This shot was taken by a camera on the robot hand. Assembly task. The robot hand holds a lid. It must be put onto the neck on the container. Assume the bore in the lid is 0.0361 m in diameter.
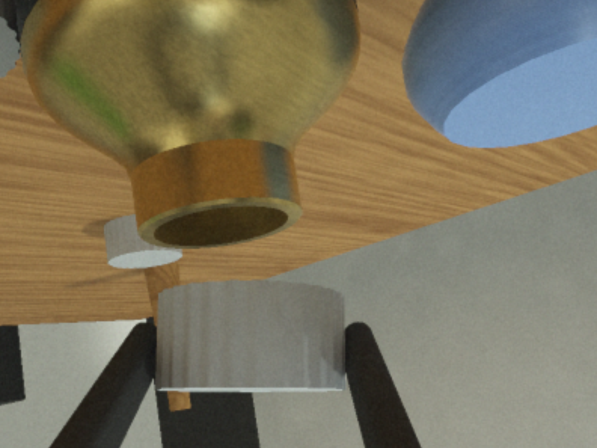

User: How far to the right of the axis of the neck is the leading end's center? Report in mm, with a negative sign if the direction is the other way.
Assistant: 4.2

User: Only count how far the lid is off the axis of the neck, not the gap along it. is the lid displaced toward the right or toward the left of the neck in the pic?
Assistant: toward the right

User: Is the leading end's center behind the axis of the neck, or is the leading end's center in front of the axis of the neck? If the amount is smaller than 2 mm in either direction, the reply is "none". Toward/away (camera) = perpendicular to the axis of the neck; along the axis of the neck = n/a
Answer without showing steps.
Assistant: behind

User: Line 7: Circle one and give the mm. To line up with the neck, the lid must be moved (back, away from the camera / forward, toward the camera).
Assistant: Forward, toward the camera, 13.2 mm

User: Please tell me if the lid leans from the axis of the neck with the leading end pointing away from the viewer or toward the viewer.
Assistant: away

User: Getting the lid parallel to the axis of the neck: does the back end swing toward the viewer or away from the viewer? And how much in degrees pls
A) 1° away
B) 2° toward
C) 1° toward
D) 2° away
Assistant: D

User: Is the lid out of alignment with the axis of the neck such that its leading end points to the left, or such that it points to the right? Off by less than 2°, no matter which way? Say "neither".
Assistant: right

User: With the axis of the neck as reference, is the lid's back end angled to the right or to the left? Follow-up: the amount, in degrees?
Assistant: 9° left
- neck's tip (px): (221,227)
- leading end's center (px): (251,298)
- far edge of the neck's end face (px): (225,245)
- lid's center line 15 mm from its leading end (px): (251,364)
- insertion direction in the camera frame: [-0.15, -0.98, 0.12]
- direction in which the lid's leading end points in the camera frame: [0.00, -0.99, 0.16]
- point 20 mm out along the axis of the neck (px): (235,322)
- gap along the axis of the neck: 13.6 mm
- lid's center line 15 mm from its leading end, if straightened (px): (261,363)
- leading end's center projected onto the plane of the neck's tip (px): (242,240)
